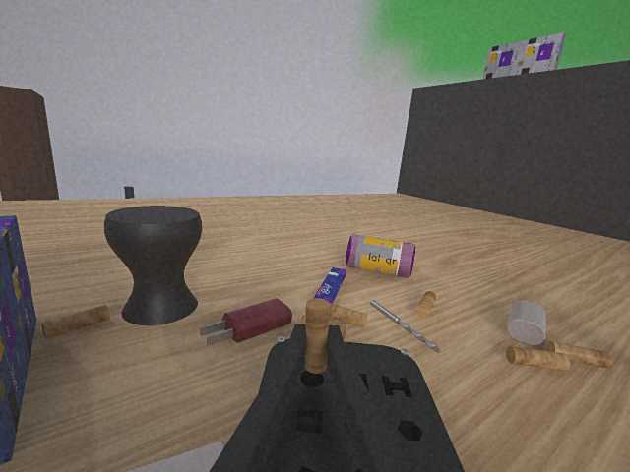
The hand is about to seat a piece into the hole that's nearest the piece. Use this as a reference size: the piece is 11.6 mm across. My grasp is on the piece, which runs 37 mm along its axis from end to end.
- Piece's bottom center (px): (315, 365)
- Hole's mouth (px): (312, 378)
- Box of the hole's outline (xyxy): [300, 369, 323, 387]
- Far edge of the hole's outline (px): (313, 369)
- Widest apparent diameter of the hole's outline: 24 px
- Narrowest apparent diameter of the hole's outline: 17 px
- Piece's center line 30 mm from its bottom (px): (317, 315)
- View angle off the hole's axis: 49°
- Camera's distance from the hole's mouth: 17.9 cm
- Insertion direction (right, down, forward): [-0.08, 0.96, 0.28]
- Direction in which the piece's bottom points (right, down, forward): [-0.02, 0.96, 0.28]
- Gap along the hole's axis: 8.0 mm
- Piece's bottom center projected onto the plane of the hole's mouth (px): (314, 378)

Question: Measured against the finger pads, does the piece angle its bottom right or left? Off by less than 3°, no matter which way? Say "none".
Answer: none

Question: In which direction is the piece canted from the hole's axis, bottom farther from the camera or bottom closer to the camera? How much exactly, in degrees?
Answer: 0°

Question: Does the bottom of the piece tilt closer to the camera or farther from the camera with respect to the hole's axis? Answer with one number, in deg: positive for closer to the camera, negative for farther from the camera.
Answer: 0

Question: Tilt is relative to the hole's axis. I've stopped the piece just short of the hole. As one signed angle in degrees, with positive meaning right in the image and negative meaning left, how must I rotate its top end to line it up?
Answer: 4°

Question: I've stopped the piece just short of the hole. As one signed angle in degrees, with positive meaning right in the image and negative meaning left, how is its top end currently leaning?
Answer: -4°
